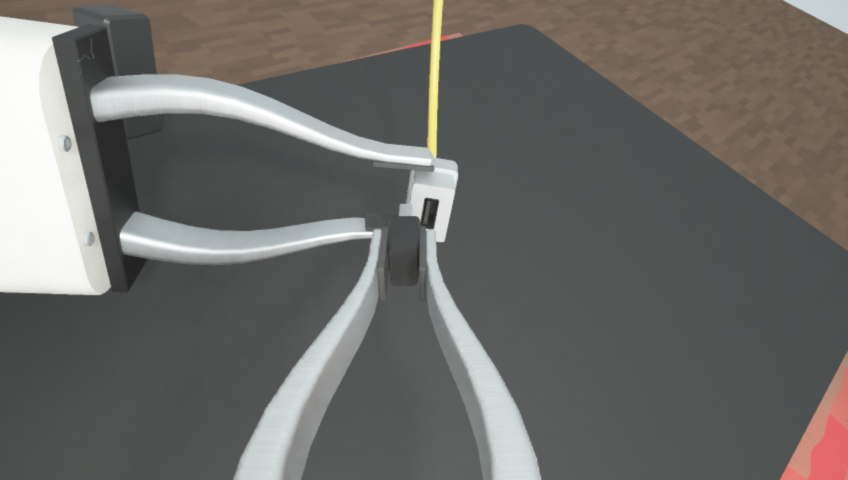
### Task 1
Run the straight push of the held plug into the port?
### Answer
No. Turn the held plug 9° clockwise, as seen from its back end. Shift the held plug 8.1 mm right and 1.0 mm to the far side. Then push it straight in.
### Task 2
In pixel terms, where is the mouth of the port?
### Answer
(429, 213)
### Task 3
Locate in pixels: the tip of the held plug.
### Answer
(406, 218)
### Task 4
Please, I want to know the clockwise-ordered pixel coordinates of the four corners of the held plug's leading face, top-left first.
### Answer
(399, 203), (412, 203), (413, 232), (400, 232)
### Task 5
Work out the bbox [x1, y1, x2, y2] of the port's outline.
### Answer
[420, 198, 438, 229]
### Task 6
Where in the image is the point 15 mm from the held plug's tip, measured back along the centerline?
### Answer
(405, 241)
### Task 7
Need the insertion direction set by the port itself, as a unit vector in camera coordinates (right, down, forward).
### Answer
[0.03, -0.52, 0.85]
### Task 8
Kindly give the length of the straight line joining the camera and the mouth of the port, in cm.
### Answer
17.7 cm
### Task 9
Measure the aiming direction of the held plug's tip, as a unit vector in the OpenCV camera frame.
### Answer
[0.00, -0.55, 0.84]
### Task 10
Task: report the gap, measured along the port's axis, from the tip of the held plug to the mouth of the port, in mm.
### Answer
6.8
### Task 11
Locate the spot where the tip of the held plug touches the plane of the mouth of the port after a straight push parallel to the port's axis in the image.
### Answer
(407, 209)
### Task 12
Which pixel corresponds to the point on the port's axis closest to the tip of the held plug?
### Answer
(428, 222)
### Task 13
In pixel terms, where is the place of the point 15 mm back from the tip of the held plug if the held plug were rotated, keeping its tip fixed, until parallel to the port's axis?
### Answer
(403, 240)
